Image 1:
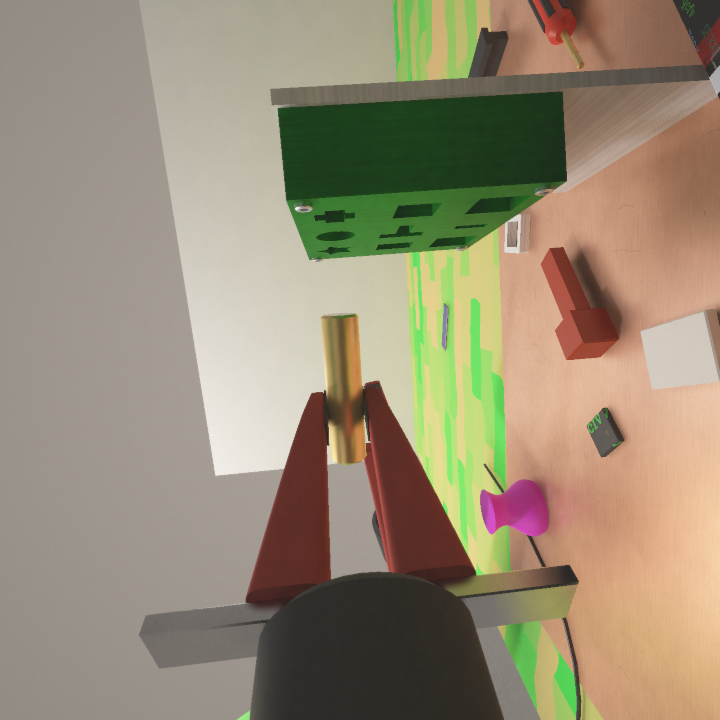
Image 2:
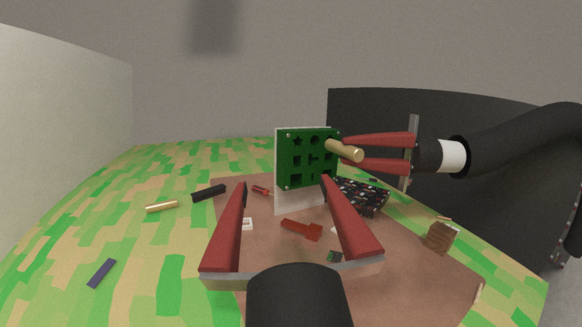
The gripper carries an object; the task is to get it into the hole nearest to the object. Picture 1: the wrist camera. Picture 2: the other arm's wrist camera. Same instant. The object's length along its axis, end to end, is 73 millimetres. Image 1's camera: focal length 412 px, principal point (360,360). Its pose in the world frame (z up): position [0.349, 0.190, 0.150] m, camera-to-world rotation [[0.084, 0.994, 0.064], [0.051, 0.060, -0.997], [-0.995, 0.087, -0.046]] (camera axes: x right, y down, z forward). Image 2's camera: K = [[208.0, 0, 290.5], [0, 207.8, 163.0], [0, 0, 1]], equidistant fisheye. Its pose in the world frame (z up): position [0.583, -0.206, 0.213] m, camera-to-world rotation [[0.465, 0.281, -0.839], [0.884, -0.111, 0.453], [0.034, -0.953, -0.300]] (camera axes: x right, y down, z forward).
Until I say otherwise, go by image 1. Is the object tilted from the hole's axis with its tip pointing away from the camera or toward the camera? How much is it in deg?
Toward, 7.0°
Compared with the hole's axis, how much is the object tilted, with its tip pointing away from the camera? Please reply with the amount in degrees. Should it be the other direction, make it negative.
-7.0
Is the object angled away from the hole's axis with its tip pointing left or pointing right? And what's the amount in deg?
Right, 1.2°
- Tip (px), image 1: (339,314)
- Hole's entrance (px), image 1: (335,236)
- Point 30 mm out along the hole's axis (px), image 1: (341,299)
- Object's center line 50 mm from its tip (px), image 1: (345,414)
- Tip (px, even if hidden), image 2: (329,144)
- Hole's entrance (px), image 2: (314,140)
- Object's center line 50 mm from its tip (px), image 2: (348,151)
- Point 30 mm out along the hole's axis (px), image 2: (325,144)
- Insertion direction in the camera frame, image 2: [-0.47, -0.28, 0.84]
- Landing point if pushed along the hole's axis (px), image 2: (315,139)
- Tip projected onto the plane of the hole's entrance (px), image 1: (332,235)
